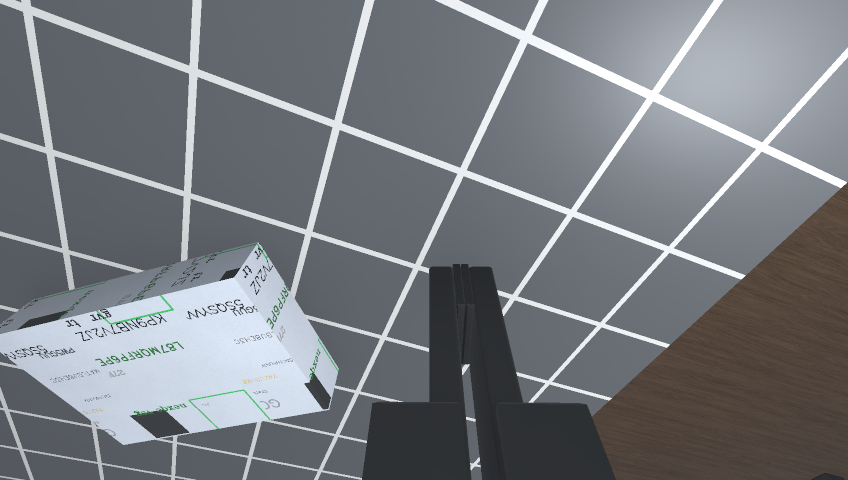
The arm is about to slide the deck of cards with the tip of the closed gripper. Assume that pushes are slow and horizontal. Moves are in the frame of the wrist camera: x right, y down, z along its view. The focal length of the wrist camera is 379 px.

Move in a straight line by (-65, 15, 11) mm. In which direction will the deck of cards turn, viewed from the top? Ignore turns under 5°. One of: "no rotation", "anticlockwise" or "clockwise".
no rotation
